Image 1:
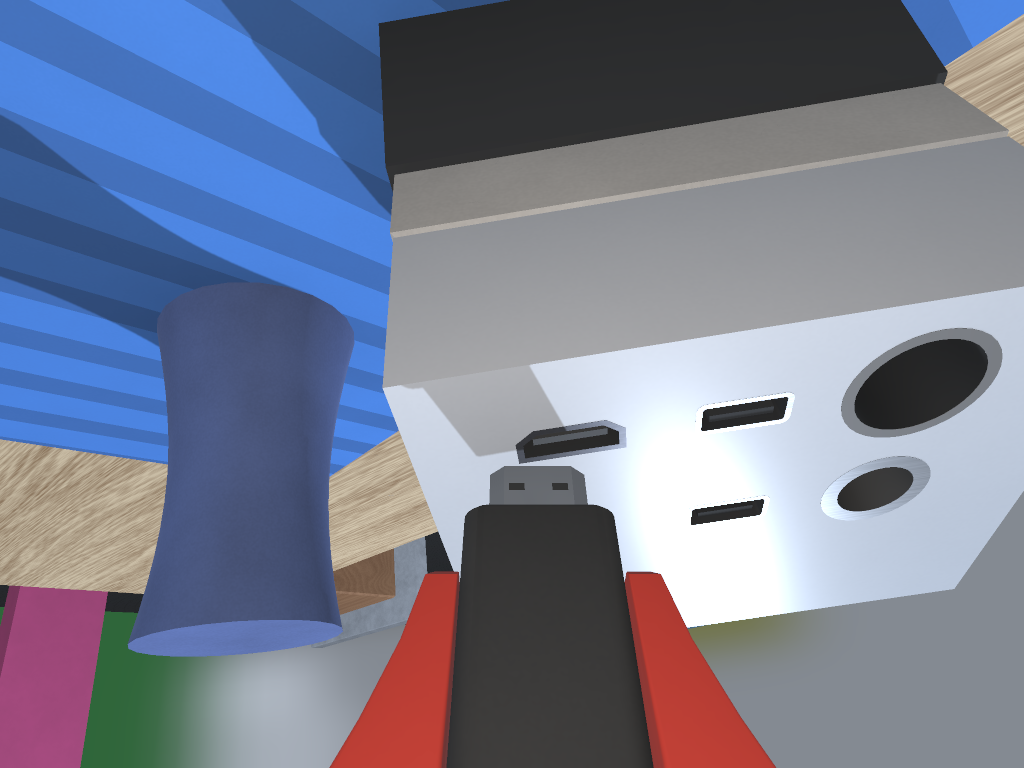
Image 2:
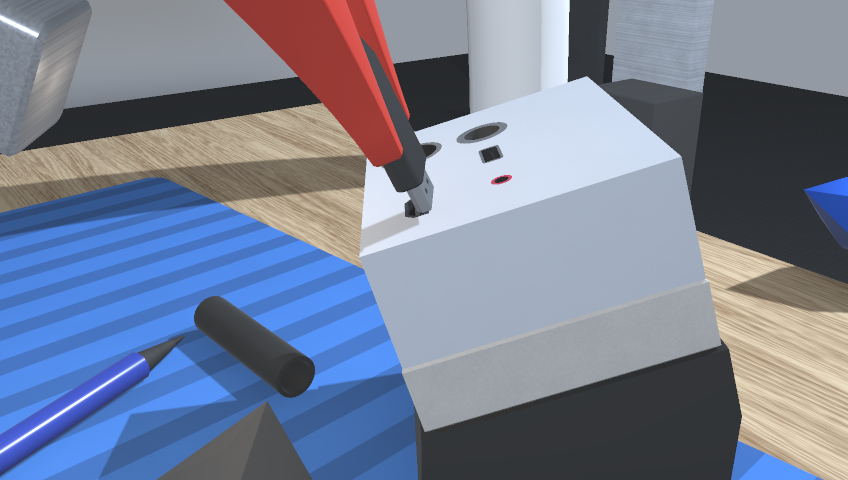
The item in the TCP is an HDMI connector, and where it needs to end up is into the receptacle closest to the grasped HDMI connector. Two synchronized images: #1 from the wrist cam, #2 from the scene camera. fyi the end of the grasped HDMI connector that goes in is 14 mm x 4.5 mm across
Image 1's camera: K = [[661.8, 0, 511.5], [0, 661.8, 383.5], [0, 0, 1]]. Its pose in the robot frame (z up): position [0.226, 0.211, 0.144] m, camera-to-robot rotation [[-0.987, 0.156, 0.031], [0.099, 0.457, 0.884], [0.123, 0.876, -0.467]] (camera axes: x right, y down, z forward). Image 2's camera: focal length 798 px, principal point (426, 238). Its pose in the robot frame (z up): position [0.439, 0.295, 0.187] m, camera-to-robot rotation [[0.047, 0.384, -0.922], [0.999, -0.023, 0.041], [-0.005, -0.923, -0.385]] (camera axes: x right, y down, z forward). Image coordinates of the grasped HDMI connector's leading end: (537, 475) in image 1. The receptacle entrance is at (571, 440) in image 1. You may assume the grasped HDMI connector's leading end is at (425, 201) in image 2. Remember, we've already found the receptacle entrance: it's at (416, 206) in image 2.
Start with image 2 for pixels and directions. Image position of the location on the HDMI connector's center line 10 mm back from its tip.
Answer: (410, 171)
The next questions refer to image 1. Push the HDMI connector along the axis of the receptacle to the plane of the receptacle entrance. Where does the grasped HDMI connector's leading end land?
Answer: (535, 461)
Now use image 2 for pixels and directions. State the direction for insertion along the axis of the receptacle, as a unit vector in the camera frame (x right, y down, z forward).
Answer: [0.30, 0.87, 0.38]
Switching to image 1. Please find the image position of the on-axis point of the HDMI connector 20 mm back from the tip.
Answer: (541, 591)
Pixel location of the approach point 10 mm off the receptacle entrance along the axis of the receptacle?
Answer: (582, 496)
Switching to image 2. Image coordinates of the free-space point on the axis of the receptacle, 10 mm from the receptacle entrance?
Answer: (405, 175)
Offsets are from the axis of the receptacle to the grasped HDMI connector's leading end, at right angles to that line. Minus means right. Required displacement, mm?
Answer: 3.1 mm
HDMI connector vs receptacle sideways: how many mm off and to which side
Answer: 3.1 mm, right
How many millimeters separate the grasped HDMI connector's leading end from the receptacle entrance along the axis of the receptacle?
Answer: 2.7 mm
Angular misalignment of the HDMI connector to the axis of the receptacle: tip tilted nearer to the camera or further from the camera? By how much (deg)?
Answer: 4° further
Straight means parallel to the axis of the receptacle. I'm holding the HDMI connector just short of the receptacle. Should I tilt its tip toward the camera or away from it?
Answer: Toward the camera.
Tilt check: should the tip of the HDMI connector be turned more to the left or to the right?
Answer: left
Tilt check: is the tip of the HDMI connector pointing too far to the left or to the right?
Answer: right
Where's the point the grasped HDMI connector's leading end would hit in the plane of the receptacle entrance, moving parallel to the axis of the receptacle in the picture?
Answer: (428, 210)
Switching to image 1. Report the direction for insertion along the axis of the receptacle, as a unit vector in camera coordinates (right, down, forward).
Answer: [-0.09, -0.70, 0.71]
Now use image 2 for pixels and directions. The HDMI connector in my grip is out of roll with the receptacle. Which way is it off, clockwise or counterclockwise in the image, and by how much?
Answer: Clockwise, by 8°.
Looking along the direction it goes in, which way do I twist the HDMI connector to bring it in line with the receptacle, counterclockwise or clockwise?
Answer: Twist it 8° counterclockwise.
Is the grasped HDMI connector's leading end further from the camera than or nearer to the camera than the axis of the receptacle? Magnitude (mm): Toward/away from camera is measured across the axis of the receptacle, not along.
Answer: 6.0 mm nearer
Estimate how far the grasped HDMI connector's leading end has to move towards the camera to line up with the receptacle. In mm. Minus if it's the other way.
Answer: -6.0
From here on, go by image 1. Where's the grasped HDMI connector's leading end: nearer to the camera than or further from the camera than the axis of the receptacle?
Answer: Further
